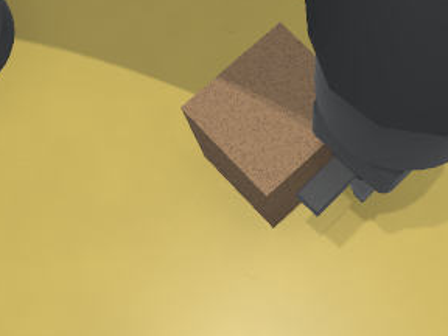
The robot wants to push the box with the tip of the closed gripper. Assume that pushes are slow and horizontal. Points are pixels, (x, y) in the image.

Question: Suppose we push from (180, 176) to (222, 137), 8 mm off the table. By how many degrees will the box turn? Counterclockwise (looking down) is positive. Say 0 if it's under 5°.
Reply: -28
